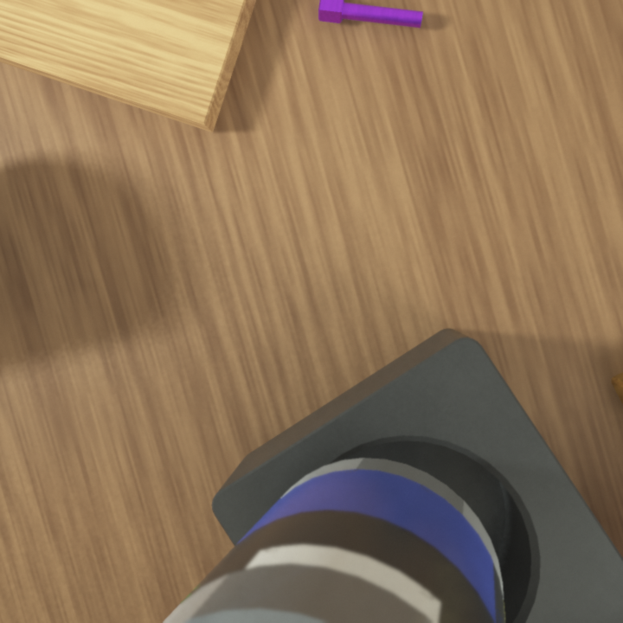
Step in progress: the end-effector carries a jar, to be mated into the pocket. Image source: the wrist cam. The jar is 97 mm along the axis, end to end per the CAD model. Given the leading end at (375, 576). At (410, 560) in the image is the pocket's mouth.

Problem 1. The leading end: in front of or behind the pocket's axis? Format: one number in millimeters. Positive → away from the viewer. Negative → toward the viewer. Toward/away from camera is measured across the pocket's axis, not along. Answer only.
-2.5
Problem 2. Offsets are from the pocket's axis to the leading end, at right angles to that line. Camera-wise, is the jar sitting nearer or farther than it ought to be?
nearer
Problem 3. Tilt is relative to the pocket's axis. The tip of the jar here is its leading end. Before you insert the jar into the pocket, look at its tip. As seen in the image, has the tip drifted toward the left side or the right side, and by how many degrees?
The right side, 9 degrees
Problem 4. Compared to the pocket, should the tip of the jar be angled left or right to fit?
Left.
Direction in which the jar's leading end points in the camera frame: [0.26, -0.04, 0.97]
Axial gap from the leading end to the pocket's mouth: 15.0 mm
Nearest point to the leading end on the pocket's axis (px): (413, 584)
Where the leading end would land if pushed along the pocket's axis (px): (375, 553)
